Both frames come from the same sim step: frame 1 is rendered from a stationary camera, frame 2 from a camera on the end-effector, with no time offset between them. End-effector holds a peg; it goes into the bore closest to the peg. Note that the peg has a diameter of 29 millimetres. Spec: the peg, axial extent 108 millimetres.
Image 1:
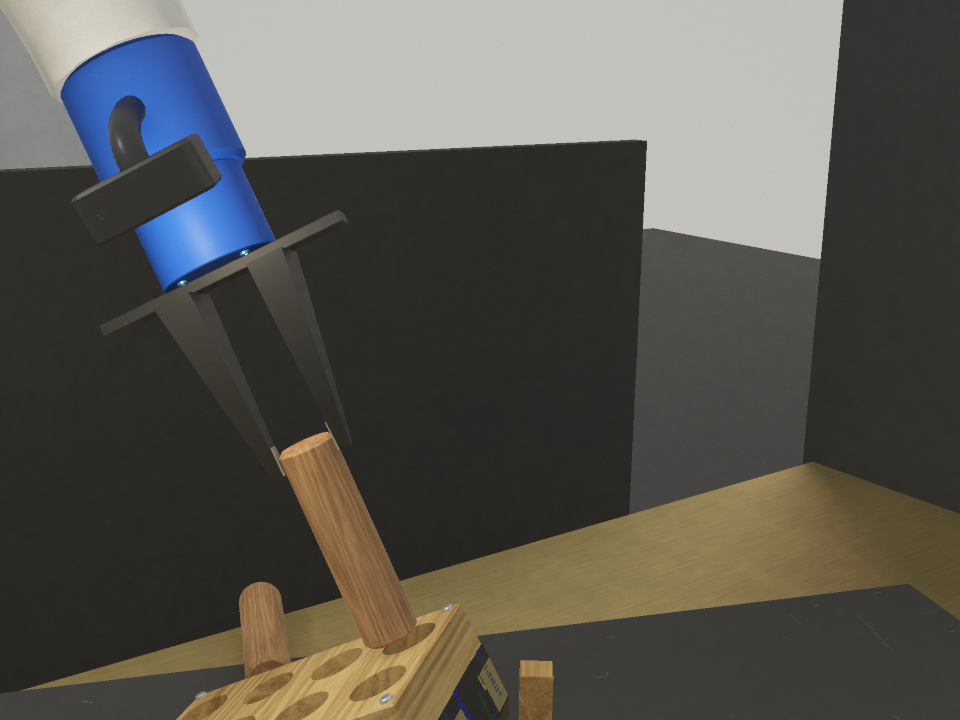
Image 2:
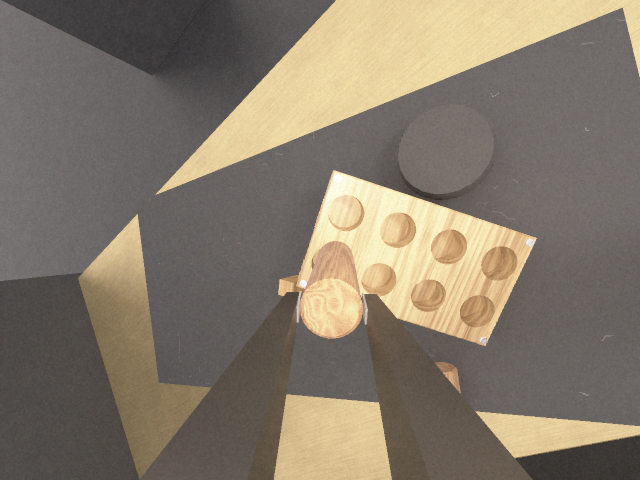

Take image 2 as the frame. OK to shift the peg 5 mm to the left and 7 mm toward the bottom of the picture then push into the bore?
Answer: Not yet. Tilt the peg's rear end 3° to the right, pivoting on its tip. Then make that move, and push it straight in.
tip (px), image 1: (392, 635)
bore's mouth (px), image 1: (409, 638)
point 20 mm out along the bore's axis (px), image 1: (391, 604)
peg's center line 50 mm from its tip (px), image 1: (352, 547)
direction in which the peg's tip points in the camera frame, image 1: [0.39, 0.91, 0.14]
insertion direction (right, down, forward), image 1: [0.44, 0.89, 0.11]
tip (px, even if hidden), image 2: (335, 257)
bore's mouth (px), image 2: (328, 263)
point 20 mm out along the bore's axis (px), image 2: (329, 270)
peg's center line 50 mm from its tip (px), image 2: (334, 274)
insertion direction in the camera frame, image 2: [0.02, -0.18, 0.98]
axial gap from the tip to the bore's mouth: 7 mm
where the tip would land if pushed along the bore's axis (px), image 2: (335, 255)
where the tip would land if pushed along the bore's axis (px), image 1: (398, 648)
